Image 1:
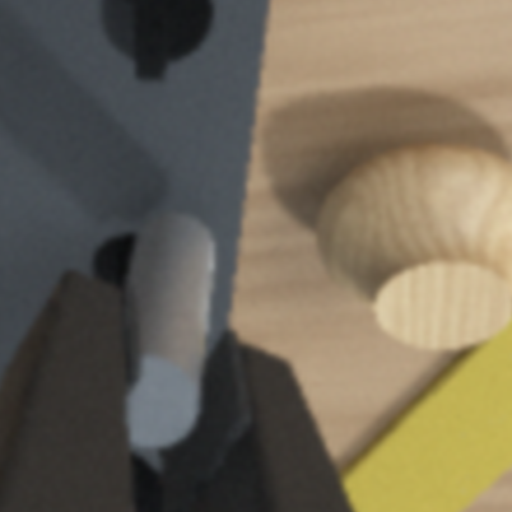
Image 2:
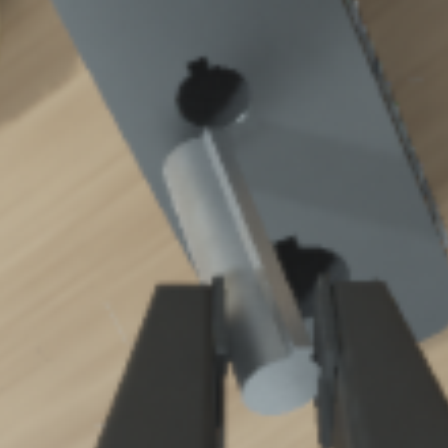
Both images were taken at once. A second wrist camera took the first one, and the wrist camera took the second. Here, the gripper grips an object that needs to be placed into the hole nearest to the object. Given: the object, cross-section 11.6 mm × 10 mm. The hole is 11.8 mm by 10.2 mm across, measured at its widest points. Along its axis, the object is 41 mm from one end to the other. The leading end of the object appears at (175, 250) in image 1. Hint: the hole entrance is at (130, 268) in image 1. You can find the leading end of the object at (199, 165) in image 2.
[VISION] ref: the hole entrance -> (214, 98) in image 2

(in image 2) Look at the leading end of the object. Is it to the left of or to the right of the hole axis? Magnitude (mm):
Left, 3.4 mm

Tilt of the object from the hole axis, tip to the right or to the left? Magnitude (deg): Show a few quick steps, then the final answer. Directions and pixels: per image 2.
Tip at (199, 165)
30 mm back along its center line: (257, 319)
If it were straight, that would be at (219, 306)
The difference has a component of 35.7 px to the right
At about 8.24 px/mm, that's 35.7 / 8.24 = 4.3 mm
Its back end leans asin(4.3 / 30) = 8° that way, so its tip points to the left
So: Left, 8°

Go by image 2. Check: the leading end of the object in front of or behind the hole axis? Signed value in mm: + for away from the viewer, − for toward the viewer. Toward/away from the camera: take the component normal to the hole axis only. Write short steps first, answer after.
Image 2: tip at (199, 165), hole at (214, 98)
Image 1: tip at (175, 250), hole at (130, 268)
Let g be the gap along the axis, d the offset away from image 2's camera, and s the offset to the right in image 2
s ≈ -3.4 mm
In image 2 it looks 8.8 mm out along the axis: 0.54 g + 0.84 d + 0.01 s = 8.8
In image 1 it looks -2.3 mm out along the axis: 0.52 g - 0.8 d - 0.3 s = -2.3
Solving: g = 4.9 mm, d = 7.4 mm
So: 7.4

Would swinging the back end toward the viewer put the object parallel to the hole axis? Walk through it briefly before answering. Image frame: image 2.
If it were straight, the object would be seen about 35° from end-on
It's seen about 43° from end-on
Its back end leans 43 - 35 = 8° away from the viewer, so its tip points toward the viewer
So: Yes

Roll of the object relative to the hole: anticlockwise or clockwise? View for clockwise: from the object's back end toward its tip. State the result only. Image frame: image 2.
Clockwise
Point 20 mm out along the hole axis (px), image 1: (130, 358)
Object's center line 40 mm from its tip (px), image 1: (150, 395)
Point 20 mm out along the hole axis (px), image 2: (228, 182)
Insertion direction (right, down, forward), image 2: [-0.07, -0.41, 0.91]
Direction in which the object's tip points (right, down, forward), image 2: [-0.23, -0.49, 0.84]
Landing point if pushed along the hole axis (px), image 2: (196, 145)
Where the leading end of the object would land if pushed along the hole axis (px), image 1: (173, 230)
